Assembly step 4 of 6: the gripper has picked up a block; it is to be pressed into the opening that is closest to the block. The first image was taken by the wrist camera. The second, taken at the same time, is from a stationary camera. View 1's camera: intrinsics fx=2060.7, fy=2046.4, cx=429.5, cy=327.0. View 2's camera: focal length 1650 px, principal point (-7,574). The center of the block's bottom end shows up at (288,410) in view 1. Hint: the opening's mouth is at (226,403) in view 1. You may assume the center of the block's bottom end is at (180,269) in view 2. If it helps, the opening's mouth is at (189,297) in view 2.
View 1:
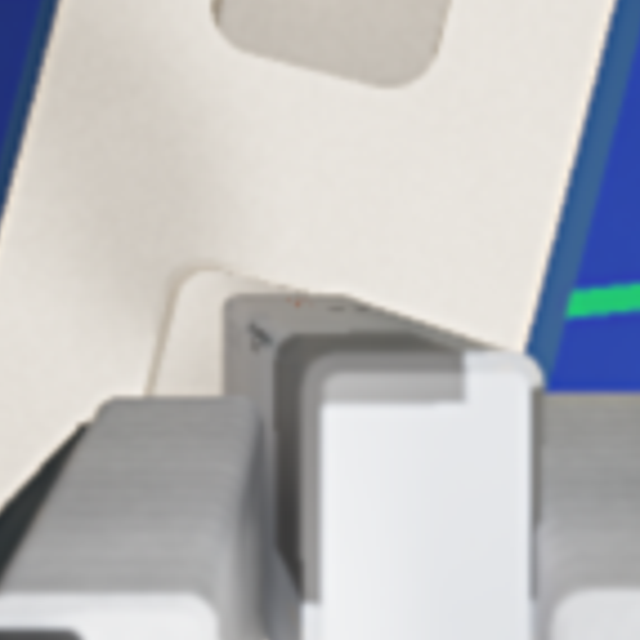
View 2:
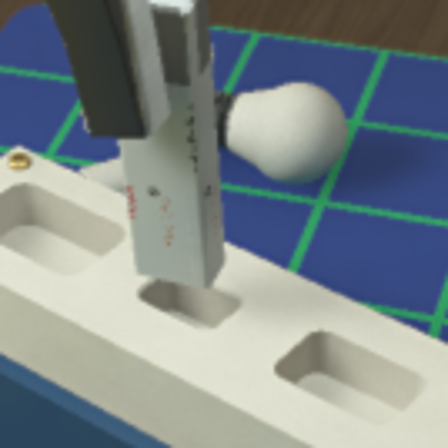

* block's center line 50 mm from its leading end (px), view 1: (367,498)
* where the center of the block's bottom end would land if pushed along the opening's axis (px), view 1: (291,403)
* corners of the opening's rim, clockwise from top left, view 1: (177,257), (339,299), (274,549), (112,508)
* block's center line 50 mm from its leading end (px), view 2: (162,80)

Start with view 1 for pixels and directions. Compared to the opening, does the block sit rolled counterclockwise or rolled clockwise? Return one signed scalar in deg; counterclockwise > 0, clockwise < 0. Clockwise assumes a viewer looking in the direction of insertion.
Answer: 15

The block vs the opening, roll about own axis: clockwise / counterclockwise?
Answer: counterclockwise

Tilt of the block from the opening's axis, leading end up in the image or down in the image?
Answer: up
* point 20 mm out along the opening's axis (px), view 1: (213,414)
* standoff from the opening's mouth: 12.2 mm
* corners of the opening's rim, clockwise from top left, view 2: (133,294), (171,265), (245,300), (208,332)
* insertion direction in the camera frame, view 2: [0.07, 0.66, 0.75]
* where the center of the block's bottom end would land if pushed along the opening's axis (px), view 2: (179,311)
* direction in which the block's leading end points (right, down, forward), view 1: [-0.15, -0.05, 0.99]
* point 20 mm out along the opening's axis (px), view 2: (191,226)

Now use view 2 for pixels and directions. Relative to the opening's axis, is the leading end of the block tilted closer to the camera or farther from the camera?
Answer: farther
